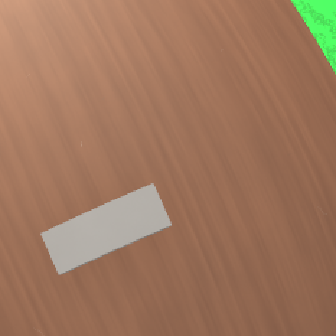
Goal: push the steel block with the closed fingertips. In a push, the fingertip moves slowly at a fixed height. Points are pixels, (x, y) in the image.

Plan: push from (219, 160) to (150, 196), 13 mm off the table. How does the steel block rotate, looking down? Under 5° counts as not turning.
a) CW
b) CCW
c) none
c
